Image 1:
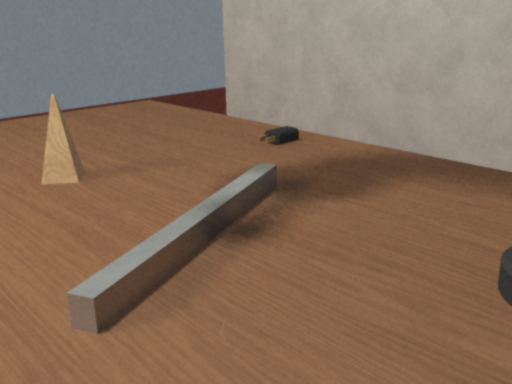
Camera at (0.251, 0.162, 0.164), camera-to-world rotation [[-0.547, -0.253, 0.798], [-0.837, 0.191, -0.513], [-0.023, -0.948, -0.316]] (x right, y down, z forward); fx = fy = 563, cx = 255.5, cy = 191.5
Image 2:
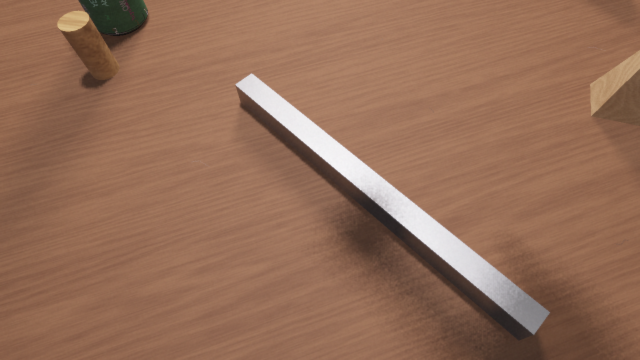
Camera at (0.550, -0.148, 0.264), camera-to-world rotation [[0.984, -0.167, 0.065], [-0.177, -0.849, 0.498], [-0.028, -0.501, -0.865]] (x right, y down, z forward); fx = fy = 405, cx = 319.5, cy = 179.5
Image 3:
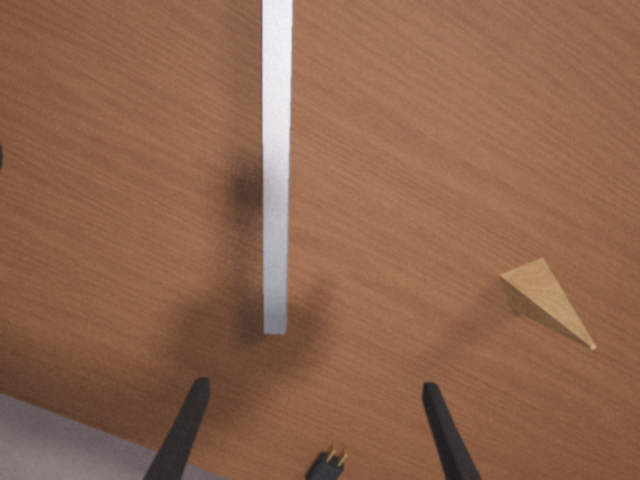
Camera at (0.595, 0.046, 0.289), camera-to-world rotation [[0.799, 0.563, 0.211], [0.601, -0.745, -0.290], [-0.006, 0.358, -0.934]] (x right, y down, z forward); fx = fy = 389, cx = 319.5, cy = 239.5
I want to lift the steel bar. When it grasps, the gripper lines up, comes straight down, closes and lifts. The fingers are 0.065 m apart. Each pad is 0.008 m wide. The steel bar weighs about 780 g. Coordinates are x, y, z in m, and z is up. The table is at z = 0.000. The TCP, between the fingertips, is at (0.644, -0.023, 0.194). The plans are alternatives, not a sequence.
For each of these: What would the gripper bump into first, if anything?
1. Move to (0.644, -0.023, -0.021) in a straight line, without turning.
The steel bar
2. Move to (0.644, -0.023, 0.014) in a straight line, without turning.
The steel bar
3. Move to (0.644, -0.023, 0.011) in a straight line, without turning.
The steel bar
